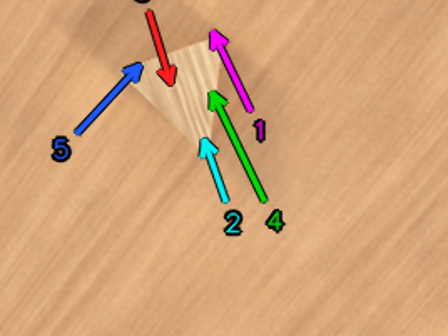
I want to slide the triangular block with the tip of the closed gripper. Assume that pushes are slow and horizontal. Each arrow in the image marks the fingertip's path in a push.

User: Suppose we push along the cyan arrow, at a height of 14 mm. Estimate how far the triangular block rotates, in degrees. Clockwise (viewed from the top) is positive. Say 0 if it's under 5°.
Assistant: 0
